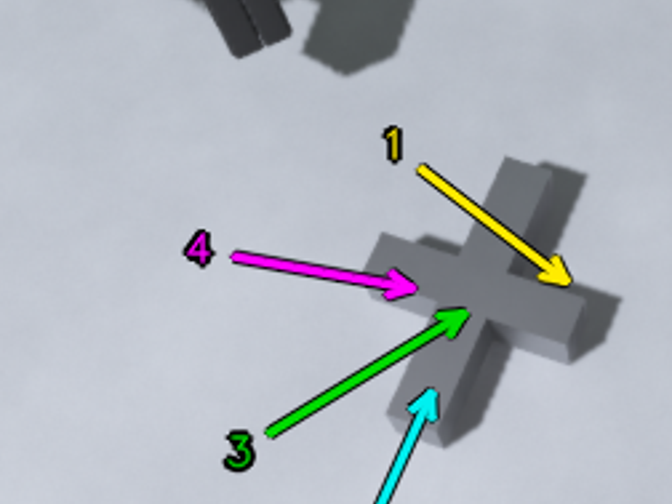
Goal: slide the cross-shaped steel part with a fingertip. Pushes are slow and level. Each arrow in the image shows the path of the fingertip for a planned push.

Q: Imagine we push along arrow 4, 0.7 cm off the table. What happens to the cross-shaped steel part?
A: It slides along with almost no turn.
